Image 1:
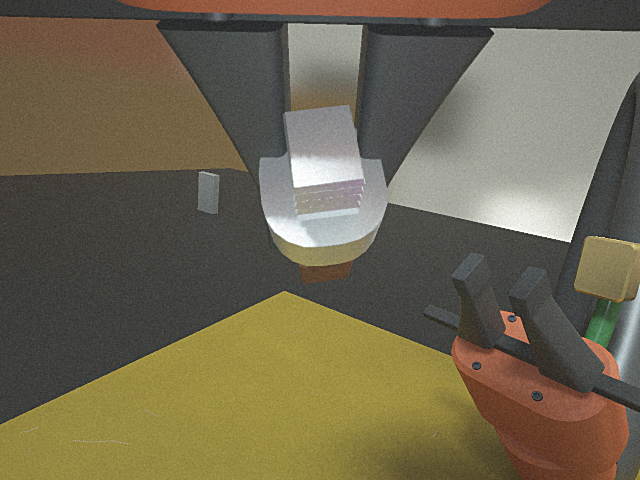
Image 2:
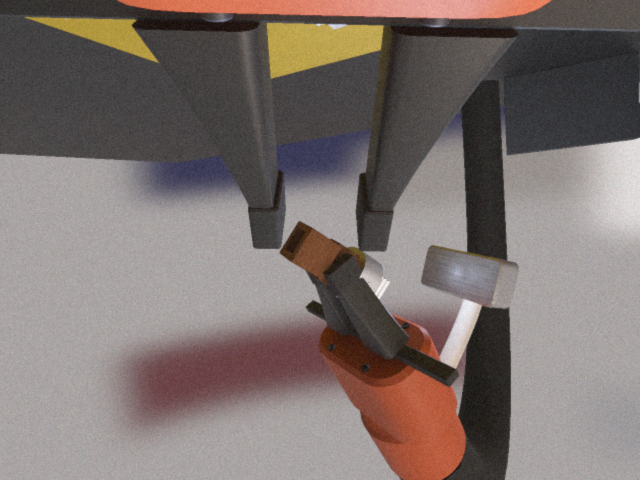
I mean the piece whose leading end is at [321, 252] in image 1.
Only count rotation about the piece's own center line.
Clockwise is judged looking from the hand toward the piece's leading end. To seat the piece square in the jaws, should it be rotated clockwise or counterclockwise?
clockwise
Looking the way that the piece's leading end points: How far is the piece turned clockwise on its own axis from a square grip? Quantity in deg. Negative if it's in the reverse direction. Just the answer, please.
-9
